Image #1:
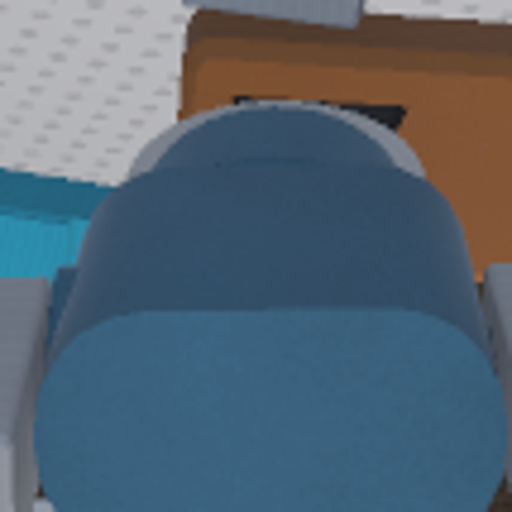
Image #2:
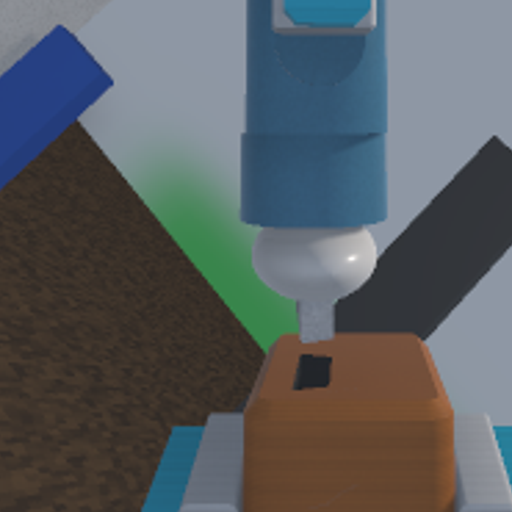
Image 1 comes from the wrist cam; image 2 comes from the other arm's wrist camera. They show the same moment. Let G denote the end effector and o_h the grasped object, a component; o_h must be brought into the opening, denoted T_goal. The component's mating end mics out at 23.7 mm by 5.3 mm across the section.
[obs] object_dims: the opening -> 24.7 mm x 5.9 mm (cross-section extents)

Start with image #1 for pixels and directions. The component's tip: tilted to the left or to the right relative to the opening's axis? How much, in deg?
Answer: 1° right
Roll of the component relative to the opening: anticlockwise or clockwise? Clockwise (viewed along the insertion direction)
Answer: anticlockwise
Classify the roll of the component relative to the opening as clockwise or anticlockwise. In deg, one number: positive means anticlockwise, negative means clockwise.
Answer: 5
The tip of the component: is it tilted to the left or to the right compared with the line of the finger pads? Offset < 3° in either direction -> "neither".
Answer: neither
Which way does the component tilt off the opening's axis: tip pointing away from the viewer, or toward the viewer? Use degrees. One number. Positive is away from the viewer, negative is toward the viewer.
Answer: 1
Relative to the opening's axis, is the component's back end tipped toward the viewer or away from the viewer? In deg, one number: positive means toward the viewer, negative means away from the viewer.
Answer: 1
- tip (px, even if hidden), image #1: (276, 147)
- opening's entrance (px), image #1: (318, 122)
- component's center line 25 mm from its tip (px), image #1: (274, 240)
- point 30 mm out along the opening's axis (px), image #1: (330, 229)
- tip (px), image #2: (313, 326)
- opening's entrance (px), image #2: (313, 370)
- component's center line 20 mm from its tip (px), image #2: (313, 201)
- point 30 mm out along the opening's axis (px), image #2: (315, 188)
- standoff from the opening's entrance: 8 mm
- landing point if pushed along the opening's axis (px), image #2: (313, 380)
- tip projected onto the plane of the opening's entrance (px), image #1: (275, 121)
